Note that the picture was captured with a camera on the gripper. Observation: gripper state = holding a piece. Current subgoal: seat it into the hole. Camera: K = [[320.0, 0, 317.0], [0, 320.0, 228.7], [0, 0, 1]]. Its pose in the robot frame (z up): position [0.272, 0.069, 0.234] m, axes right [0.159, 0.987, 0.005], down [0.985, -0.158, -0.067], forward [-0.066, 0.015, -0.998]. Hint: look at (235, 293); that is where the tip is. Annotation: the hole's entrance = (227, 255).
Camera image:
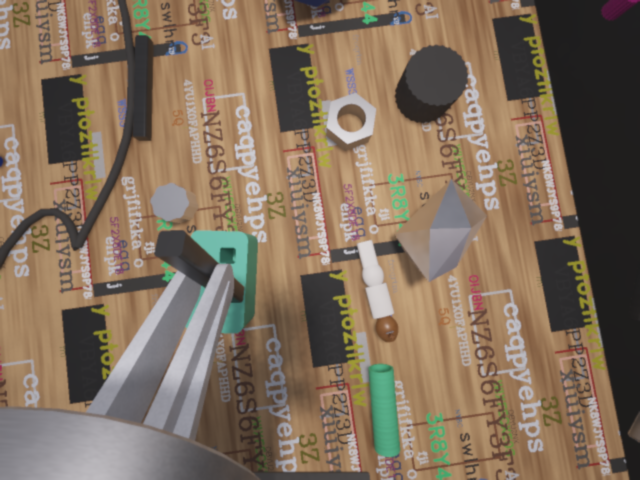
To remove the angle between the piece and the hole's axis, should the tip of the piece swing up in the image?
Yes
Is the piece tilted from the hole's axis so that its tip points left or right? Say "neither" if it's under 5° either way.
neither
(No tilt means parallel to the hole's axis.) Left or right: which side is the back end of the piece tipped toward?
Left
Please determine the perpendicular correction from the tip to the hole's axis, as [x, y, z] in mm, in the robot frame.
[-22.3, -6.0, 0.0]
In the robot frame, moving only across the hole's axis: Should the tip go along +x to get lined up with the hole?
No
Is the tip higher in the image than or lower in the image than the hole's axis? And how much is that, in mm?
21.1 mm lower
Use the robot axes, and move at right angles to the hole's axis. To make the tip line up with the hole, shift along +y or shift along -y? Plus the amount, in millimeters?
6.0 mm -y
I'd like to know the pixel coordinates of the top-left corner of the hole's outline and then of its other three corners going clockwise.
(220, 247), (236, 247), (235, 264), (219, 263)
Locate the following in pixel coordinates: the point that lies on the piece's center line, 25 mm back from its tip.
(220, 282)
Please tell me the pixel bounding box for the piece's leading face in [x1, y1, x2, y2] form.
[225, 285, 244, 302]
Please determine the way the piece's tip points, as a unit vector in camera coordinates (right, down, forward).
[0.06, 0.41, 0.91]
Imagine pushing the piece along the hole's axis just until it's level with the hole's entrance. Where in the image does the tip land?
(242, 290)
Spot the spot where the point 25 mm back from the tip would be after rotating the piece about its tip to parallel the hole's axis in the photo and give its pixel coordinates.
(222, 300)
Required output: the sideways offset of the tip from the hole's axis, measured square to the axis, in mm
23.1
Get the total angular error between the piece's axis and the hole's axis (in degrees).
21
